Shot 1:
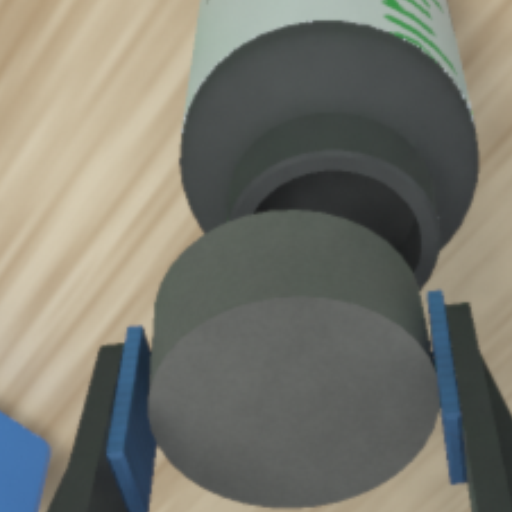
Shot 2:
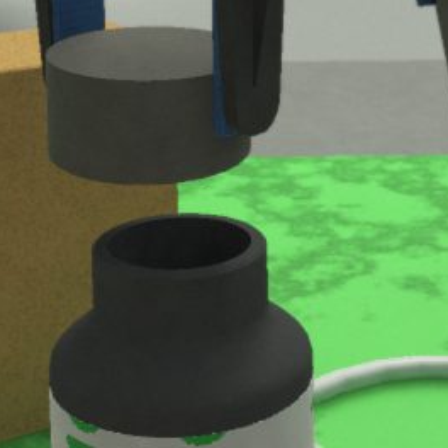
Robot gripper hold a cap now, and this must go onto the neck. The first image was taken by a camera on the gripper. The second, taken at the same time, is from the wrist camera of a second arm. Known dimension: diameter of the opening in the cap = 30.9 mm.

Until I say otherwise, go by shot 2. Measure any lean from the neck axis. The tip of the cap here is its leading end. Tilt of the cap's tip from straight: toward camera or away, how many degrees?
Away, 3°
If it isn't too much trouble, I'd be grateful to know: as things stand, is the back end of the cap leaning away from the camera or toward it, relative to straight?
Toward
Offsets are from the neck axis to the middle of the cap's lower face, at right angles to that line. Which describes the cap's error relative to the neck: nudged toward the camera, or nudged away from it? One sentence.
It's nudged away from the camera.
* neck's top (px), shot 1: (334, 247)
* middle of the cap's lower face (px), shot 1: (290, 320)
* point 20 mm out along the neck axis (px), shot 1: (337, 338)
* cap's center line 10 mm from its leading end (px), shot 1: (293, 372)
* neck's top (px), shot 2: (179, 241)
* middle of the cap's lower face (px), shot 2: (150, 149)
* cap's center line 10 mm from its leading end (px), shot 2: (149, 91)
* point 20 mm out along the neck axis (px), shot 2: (176, 125)
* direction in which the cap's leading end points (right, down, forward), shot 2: [-0.01, 0.98, 0.18]
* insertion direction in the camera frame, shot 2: [0.01, 0.99, 0.13]
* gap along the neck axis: 15.1 mm
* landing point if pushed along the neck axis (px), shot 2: (152, 234)
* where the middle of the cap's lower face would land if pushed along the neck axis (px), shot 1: (290, 253)
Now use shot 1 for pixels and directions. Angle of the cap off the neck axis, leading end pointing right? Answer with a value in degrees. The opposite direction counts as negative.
-3
